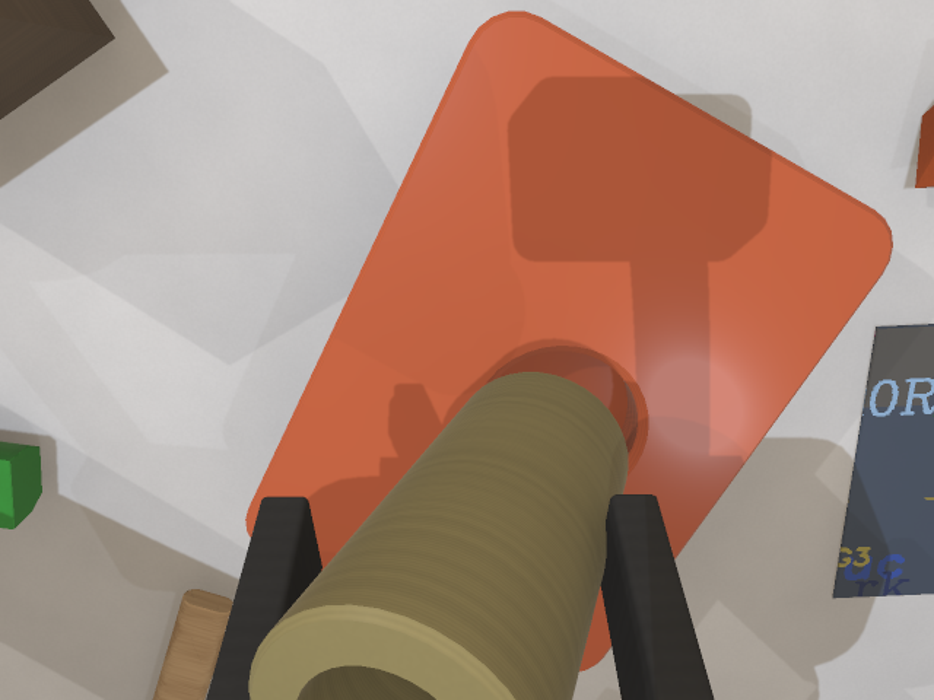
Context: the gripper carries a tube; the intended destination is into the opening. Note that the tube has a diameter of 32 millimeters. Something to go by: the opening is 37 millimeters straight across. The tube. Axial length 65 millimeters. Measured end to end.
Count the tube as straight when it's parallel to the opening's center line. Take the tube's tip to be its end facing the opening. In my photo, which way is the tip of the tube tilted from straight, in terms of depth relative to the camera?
Away from the camera
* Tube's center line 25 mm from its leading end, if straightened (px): (556, 536)
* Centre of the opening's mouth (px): (558, 430)
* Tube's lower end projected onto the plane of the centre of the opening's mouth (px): (522, 387)
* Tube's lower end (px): (538, 455)
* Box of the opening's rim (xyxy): [478, 354, 639, 500]
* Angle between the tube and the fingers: 27°

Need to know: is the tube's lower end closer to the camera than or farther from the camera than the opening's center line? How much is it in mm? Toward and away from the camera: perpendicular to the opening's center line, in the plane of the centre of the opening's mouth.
12.5 mm closer

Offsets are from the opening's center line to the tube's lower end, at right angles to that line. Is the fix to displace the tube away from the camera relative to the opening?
Yes
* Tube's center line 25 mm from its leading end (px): (499, 529)

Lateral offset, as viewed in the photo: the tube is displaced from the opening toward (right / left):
Left

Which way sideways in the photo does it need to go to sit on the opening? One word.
right
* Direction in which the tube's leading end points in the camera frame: [0.32, -0.31, 0.89]
